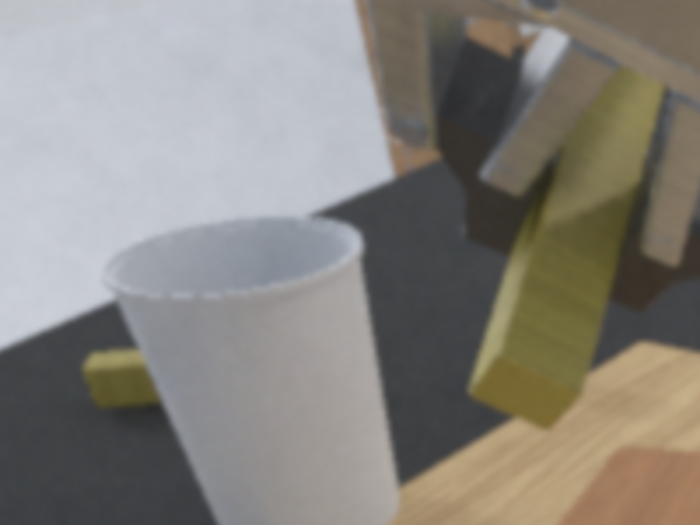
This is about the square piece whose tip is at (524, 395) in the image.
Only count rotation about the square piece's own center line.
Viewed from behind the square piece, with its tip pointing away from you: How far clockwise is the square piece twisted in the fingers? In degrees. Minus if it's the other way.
-8
